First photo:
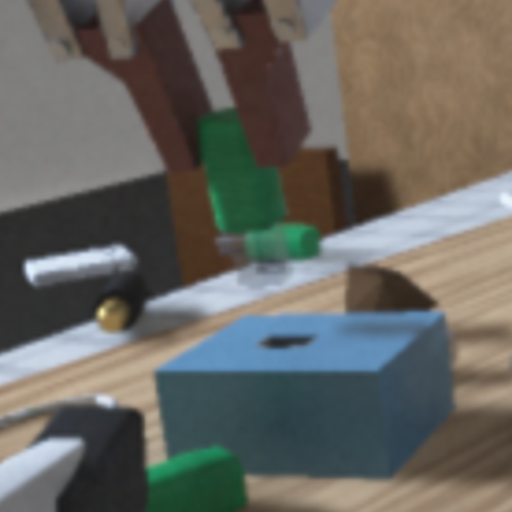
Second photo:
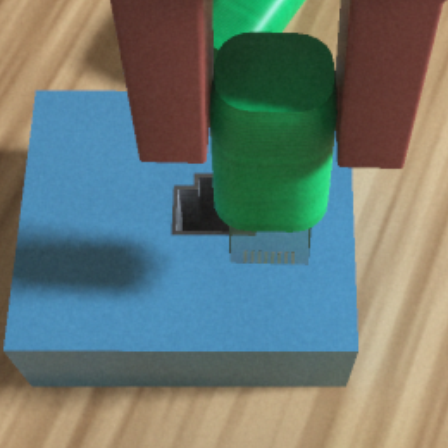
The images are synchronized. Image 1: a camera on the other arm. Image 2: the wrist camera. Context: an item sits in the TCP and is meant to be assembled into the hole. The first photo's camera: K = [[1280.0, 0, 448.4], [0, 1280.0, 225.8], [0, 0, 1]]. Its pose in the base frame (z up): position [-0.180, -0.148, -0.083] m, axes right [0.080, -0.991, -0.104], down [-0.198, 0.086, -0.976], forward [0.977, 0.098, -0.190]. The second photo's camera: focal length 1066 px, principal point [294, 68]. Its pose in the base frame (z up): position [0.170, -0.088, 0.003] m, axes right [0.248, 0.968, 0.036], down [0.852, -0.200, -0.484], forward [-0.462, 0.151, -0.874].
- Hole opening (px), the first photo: [287, 340]
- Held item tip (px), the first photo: [266, 280]
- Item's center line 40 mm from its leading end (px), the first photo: [231, 123]
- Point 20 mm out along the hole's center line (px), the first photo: [276, 258]
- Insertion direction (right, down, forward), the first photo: [0.10, 0.98, 0.19]
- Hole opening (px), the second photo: [214, 210]
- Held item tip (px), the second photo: [269, 245]
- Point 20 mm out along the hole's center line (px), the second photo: [210, 160]
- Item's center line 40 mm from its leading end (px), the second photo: [274, 81]
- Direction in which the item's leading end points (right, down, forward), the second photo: [-0.03, 0.62, 0.78]
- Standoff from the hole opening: 12.2 mm
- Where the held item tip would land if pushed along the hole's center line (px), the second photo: [268, 271]
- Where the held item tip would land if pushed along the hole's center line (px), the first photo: [272, 328]
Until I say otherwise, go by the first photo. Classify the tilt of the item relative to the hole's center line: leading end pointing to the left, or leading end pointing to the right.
Right
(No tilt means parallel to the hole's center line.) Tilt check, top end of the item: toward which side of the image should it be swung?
Right
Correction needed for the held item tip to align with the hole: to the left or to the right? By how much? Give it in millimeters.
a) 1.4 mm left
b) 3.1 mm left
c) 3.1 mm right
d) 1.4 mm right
c
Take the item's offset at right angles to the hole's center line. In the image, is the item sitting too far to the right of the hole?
No
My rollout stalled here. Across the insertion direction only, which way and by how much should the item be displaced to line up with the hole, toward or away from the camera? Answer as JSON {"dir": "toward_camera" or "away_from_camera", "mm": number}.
{"dir": "toward_camera", "mm": 13.3}
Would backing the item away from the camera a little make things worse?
Yes
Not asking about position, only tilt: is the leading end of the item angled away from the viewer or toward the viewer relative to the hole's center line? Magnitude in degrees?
Away, 9 deg
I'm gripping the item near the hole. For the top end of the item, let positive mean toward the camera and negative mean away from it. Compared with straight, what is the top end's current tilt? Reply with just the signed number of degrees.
9
